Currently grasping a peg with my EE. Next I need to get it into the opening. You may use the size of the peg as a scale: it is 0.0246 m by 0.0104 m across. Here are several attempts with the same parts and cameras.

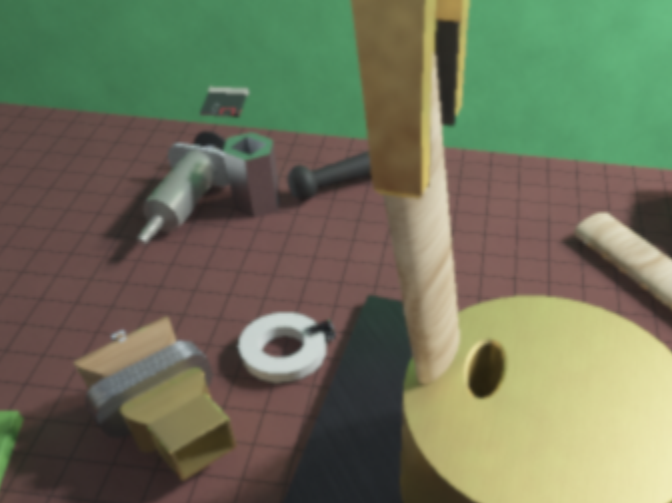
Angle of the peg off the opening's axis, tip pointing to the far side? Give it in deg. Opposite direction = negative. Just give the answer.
8

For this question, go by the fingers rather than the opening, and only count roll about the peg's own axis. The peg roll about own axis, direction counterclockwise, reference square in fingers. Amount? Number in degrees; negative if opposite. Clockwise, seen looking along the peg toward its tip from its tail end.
-13

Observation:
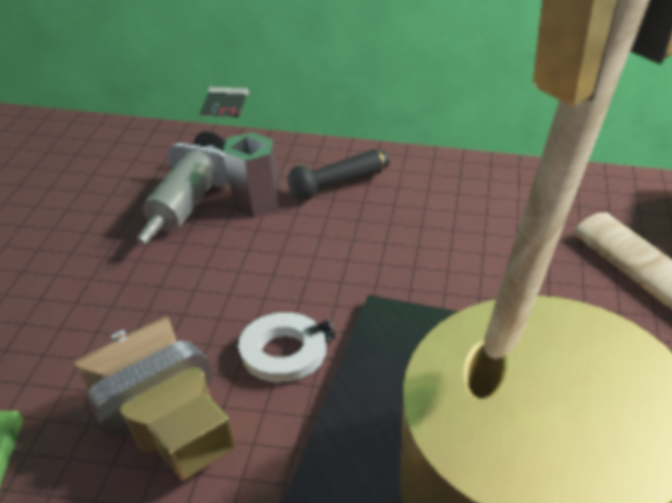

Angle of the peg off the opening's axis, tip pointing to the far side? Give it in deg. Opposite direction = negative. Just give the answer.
-1

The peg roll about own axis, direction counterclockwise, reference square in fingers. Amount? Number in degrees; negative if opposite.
22

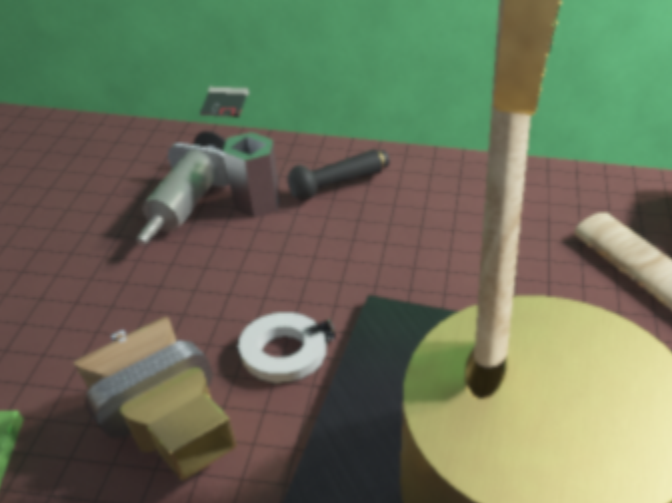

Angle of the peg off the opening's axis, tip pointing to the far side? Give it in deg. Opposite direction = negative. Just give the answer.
-23

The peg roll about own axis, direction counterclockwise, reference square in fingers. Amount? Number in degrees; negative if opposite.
1

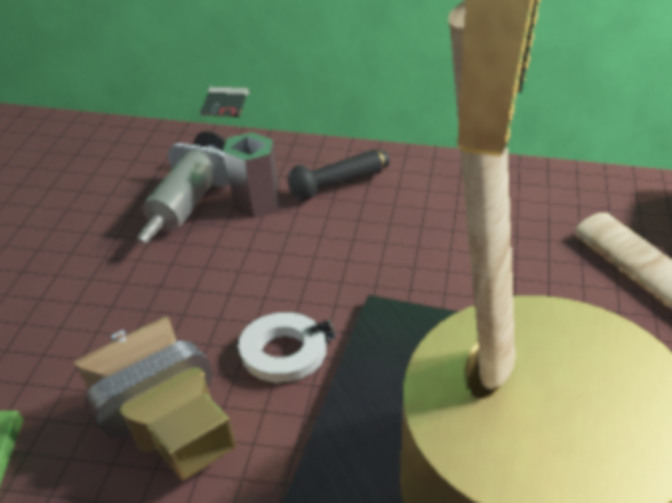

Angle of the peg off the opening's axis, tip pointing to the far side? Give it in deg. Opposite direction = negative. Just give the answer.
-5

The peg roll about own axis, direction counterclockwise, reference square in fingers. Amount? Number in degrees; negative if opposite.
-1

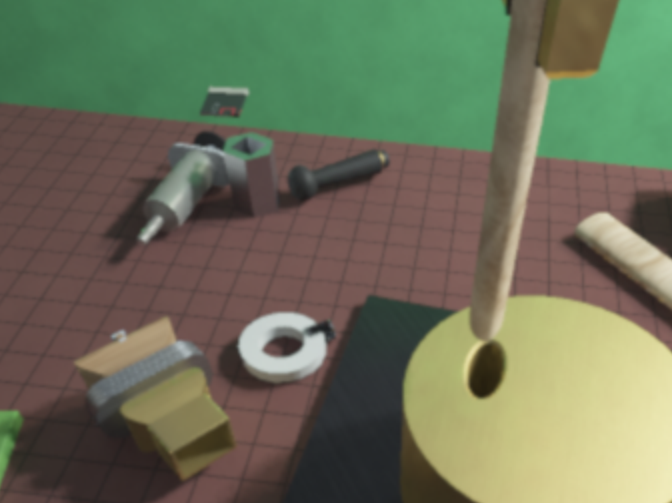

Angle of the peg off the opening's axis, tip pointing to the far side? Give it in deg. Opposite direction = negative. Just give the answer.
0
